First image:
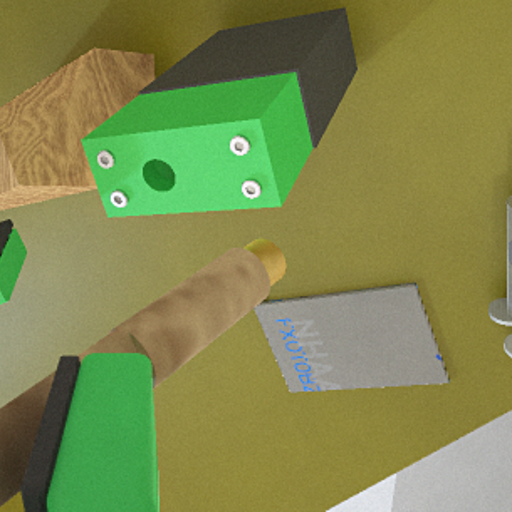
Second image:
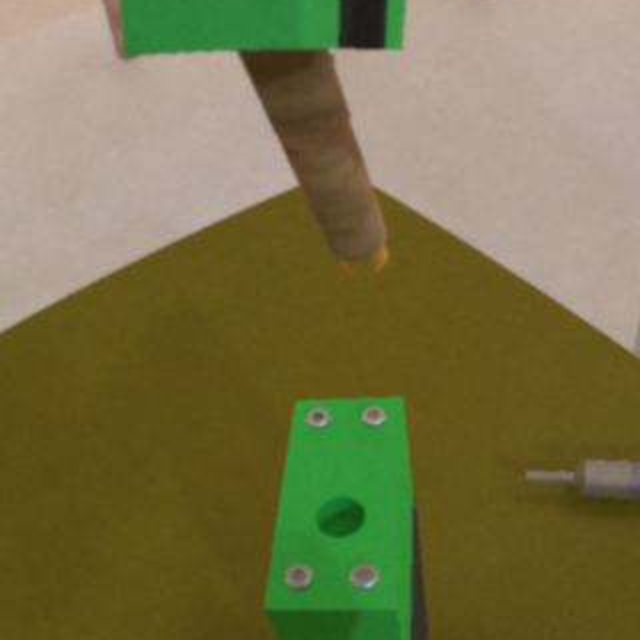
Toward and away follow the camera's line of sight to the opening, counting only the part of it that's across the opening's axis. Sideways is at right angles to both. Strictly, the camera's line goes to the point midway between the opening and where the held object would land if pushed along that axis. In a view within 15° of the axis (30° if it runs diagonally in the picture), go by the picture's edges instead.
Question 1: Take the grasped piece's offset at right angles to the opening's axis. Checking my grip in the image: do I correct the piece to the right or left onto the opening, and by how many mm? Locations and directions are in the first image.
Left, 27.0 mm

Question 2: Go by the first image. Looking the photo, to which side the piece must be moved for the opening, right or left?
Left

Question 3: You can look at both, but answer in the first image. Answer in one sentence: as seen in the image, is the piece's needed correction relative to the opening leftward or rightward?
Its needed correction is leftward.

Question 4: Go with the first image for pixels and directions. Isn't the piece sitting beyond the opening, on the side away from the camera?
No

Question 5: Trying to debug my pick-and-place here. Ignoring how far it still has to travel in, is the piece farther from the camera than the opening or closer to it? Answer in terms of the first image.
Closer

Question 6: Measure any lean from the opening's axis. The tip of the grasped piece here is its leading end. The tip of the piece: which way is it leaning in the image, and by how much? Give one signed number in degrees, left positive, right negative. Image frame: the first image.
-18°

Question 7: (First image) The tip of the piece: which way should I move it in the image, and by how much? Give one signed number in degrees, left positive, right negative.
18°
